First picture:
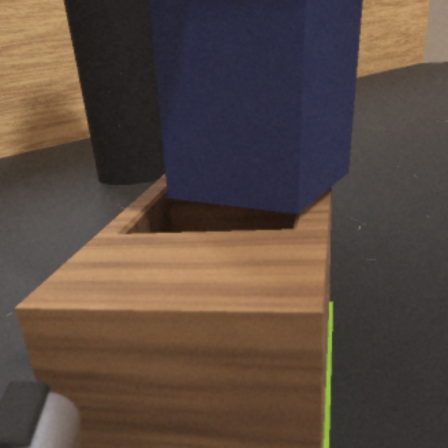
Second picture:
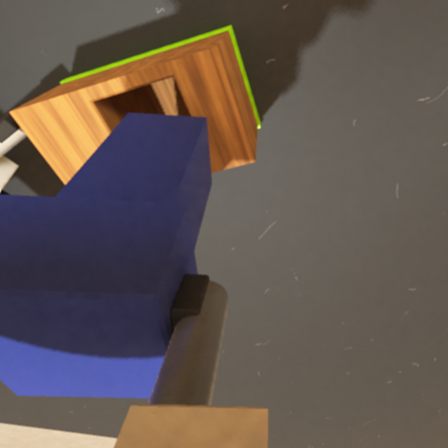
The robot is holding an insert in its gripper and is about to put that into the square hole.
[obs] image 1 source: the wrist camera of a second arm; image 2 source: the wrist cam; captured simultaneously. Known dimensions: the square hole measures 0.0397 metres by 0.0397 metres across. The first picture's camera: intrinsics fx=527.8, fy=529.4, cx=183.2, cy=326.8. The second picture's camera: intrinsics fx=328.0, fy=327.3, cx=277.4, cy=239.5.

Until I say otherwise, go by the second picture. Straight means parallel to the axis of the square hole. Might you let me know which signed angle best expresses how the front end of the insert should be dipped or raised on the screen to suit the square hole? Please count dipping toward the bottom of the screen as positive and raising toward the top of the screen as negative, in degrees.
+3°
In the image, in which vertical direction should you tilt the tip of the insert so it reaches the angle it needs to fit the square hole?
Down
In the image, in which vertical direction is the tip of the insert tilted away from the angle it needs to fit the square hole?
Up
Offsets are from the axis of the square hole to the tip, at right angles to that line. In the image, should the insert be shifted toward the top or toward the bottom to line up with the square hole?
Toward the top
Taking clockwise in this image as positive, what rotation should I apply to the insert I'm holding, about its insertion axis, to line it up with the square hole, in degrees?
-18°
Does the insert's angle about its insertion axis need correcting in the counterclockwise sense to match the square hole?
Yes.
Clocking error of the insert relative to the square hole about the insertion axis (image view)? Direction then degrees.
CW 18 deg
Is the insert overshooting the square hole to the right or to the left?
right
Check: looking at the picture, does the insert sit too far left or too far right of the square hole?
Too far right
